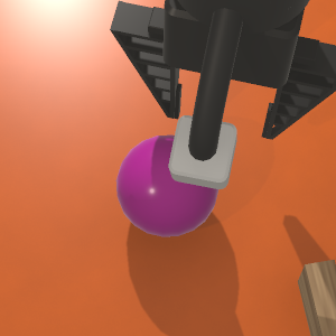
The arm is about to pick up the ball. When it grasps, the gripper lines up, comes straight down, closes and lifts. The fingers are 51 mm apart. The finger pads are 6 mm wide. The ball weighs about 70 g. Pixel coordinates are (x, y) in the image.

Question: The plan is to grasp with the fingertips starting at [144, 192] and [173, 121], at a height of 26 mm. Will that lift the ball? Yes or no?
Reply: No
